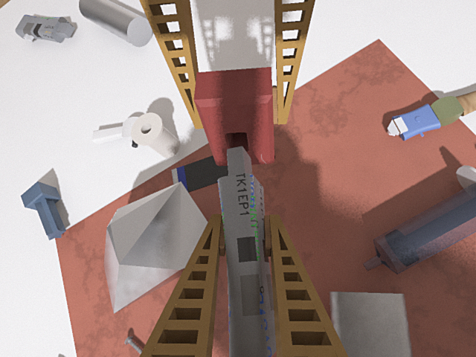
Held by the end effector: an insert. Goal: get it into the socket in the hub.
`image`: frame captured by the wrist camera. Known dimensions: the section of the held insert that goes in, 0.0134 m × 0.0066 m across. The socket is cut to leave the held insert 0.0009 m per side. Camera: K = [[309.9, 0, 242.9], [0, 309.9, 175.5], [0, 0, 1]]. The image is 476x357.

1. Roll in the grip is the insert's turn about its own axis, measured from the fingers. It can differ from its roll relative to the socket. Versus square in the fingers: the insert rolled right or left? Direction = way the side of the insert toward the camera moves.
Left

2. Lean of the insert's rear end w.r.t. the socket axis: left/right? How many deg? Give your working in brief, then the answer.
Tip at (239, 153)
50 mm back along its center line: (250, 283)
If it were straight, that would be at (236, 281)
The difference has a component of 14.9 px right
At about 2.93 px/mm, that's 14.9 / 2.93 = 5.1 mm
Its rear end leans asin(5.1 / 50) = 6° that way, so its tip points left
Answer: Right, 6 degrees

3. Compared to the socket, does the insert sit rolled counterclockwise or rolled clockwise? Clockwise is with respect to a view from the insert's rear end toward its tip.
Counterclockwise

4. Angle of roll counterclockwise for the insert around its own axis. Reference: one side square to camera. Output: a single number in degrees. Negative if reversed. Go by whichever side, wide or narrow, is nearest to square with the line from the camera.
14

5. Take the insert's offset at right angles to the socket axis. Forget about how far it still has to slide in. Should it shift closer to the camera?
No

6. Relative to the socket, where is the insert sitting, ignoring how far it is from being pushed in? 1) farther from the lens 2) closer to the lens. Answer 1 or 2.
2

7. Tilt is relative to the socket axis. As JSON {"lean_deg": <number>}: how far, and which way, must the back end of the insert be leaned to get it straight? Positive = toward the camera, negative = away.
{"lean_deg": 9}

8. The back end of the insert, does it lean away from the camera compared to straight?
Yes
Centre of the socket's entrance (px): (238, 144)
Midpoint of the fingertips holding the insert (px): (245, 219)
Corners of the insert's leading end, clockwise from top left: (226, 149), (242, 146), (250, 157), (236, 160)
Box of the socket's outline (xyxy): [226, 133, 249, 153]
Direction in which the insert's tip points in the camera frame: [-0.09, -0.94, 0.33]
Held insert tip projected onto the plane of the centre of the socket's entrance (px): (239, 135)
